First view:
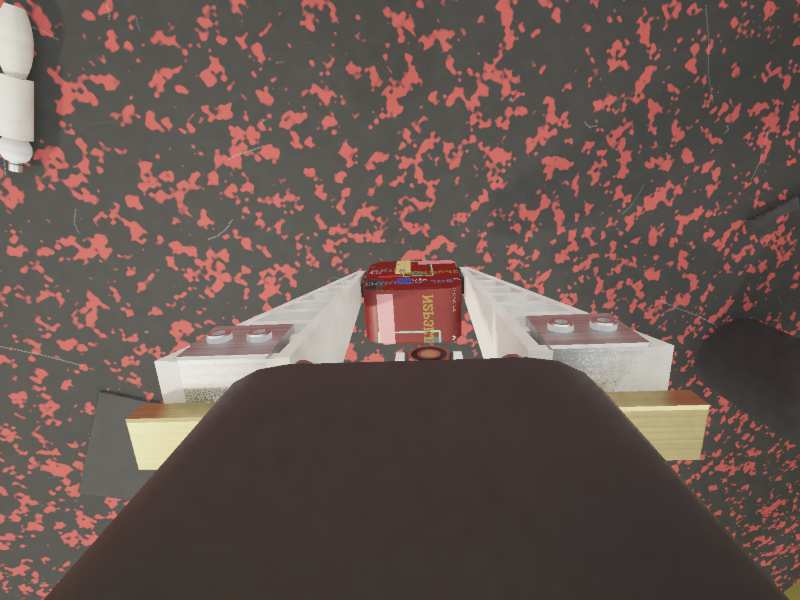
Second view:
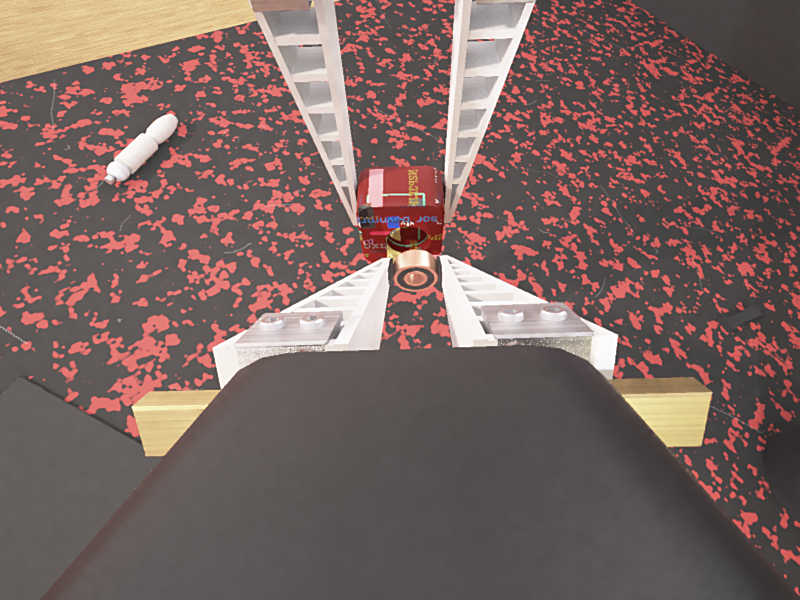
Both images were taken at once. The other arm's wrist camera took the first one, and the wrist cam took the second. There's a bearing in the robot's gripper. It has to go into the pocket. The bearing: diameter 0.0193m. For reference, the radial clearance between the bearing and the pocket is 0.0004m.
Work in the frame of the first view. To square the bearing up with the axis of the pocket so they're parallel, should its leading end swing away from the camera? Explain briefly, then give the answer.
Leading end at (428, 353)
10 mm back along its center line: (429, 373)
If it were straight, that would be at (429, 372)
The difference has a component of 0.6 px toward the camera
At about 1.09 px/mm, that's 0.6 / 1.09 = 0.6 mm
Its tail end leans asin(0.6 / 10) = 3° that way, so its leading end points away from the camera
So: no
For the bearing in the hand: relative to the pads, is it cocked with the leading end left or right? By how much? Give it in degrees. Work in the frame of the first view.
Can't tell exactly from this view: probably between 22° left and 12° right. A closer look or another angle would help.
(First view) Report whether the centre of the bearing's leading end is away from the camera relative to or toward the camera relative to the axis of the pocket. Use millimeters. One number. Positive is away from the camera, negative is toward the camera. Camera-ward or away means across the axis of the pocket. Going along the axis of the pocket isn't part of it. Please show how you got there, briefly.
The first view: leading end at (428, 353), pocket at (420, 319)
The second view: leading end at (415, 264), pocket at (407, 241)
Let g be the gap along the axis, d the offset away from the first view's camera, and s the offset to the right in the first view
s ≈ 3.2 mm
In the first view it looks 15.6 mm out along the axis: 0.92 g - 0.39 d = 15.6
In the second view it looks 10.0 mm out along the axis: 0.78 g + 0.63 d - 0.01 s = 10.0
Solving: g = 15.5 mm, d = -3.3 mm
So: -3.3
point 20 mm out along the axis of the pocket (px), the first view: (422, 359)
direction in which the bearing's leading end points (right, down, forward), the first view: [-0.05, -0.96, -0.29]
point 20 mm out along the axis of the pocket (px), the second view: (408, 276)
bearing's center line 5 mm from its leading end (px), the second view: (415, 273)
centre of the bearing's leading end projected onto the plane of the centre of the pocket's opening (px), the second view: (414, 237)
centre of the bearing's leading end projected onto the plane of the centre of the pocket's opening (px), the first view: (428, 322)
